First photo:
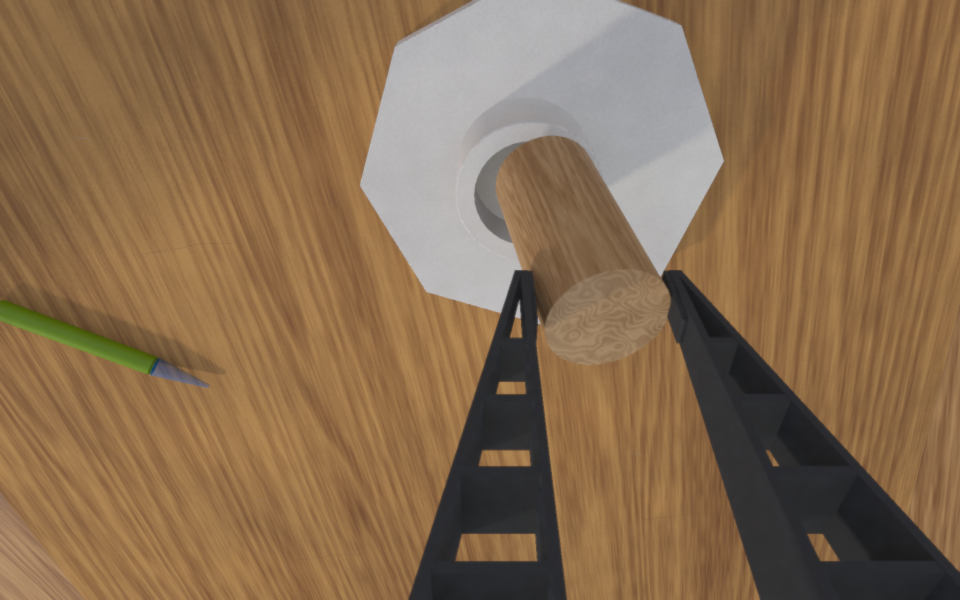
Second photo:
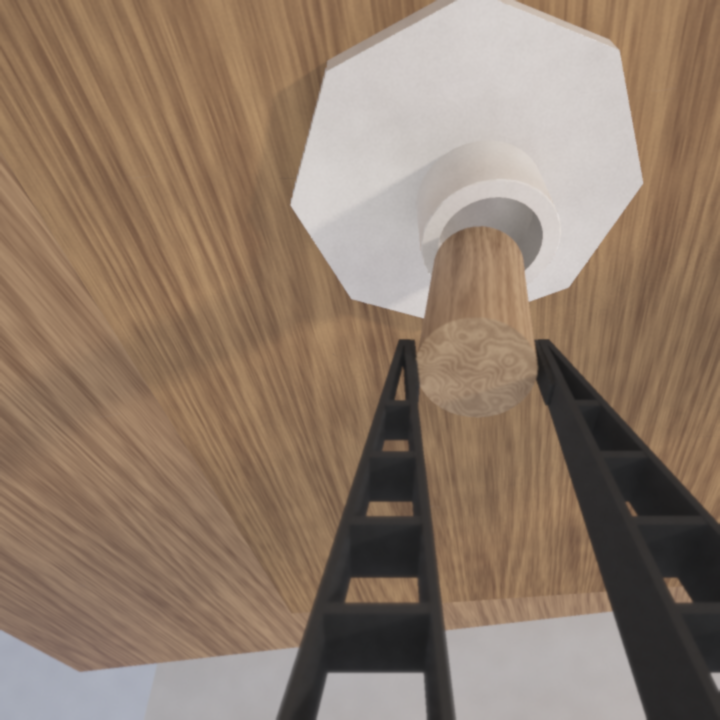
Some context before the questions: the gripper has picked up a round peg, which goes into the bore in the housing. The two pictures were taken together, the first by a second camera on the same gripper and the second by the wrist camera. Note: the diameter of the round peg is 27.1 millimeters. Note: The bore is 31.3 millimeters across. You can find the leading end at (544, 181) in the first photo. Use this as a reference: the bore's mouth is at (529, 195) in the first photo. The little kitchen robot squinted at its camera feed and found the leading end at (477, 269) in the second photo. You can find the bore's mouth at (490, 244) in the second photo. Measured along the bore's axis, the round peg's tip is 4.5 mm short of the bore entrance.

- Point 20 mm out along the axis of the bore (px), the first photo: (534, 224)
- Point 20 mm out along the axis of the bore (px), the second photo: (500, 284)
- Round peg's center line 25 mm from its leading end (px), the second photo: (476, 307)
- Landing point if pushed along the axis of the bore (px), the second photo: (475, 260)
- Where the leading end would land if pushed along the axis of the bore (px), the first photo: (543, 175)
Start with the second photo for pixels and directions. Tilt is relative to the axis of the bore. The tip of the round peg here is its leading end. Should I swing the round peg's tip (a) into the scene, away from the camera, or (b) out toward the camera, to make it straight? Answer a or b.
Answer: b
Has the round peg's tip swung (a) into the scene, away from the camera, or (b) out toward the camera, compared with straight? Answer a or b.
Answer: a
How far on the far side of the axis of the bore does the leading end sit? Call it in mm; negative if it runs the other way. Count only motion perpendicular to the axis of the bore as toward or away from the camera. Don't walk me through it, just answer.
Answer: 4.4
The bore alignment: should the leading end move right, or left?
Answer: Right
